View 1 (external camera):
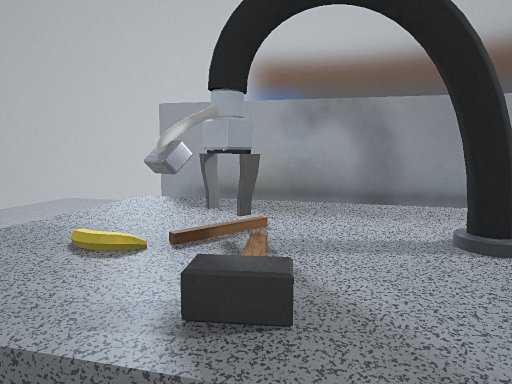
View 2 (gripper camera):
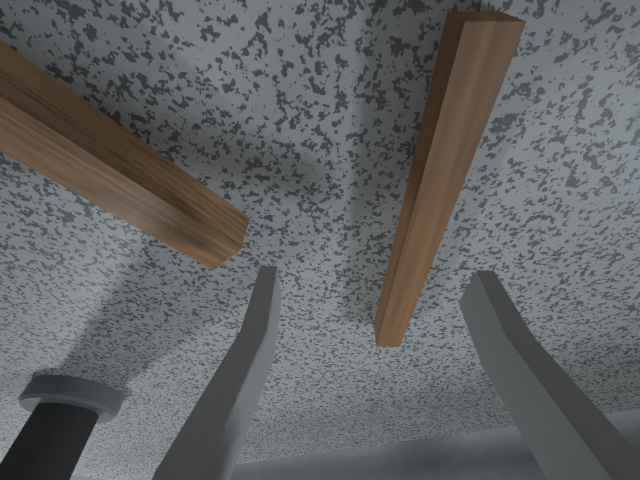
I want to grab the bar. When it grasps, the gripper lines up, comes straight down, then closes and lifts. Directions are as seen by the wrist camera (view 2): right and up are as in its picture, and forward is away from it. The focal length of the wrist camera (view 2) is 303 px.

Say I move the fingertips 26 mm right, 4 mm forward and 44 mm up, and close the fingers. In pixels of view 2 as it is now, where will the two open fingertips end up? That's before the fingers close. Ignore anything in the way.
[343, 176] and [525, 179]

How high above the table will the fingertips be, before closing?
8 mm

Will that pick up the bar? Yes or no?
Yes

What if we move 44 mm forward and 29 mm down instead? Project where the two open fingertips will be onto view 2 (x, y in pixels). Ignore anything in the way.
[290, 325] and [427, 328]

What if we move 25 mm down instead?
[279, 347] and [466, 351]

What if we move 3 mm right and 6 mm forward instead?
[288, 282] and [466, 285]

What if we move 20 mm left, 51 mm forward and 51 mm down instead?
[257, 360] and [388, 363]
